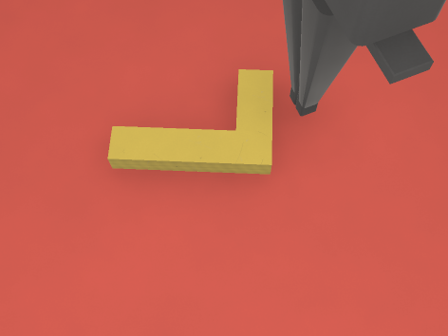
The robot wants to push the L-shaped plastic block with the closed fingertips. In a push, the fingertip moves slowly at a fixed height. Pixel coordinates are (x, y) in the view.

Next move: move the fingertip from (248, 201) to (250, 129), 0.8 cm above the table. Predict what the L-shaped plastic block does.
It slides, and turns counterclockwise by about 30° (seen from above).
